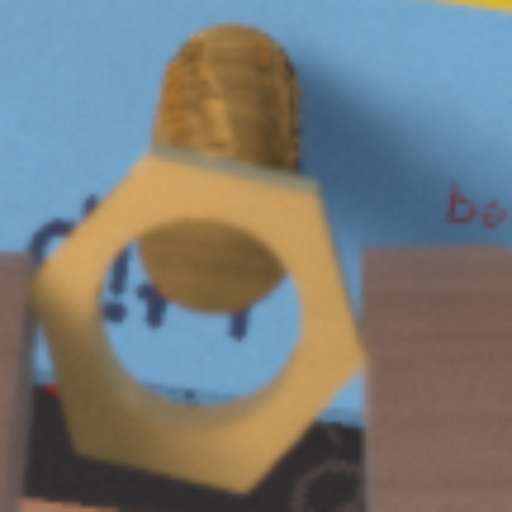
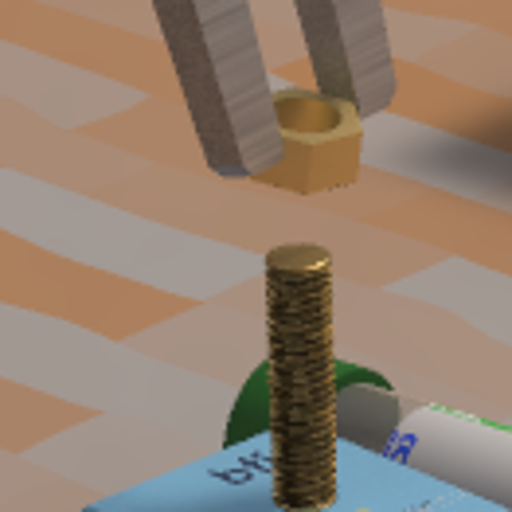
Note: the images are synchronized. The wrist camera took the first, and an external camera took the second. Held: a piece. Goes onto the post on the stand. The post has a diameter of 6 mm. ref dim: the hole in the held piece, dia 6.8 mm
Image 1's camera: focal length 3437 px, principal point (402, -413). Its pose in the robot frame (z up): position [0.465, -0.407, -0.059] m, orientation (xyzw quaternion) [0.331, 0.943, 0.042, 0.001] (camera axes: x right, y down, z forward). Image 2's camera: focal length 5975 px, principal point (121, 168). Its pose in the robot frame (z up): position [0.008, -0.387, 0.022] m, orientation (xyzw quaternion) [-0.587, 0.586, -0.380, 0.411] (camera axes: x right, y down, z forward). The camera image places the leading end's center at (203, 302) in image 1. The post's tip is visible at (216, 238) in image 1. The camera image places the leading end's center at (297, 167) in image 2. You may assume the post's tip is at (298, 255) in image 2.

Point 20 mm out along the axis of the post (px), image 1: (198, 416)
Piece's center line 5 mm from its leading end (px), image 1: (196, 323)
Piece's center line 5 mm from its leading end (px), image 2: (303, 116)
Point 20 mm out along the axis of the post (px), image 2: (292, 40)
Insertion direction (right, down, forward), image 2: [0.04, 0.93, 0.37]
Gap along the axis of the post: 8 mm
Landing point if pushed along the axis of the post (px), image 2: (299, 254)
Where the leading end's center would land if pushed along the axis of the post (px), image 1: (210, 237)
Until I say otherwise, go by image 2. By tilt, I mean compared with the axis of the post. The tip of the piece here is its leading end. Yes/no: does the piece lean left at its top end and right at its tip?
no
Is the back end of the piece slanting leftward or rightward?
It slants rightward.
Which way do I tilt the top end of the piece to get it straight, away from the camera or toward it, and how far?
Away from the camera, 5 degrees
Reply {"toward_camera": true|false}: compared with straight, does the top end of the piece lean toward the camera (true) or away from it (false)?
{"toward_camera": true}
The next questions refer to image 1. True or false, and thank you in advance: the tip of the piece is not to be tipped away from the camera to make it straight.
True
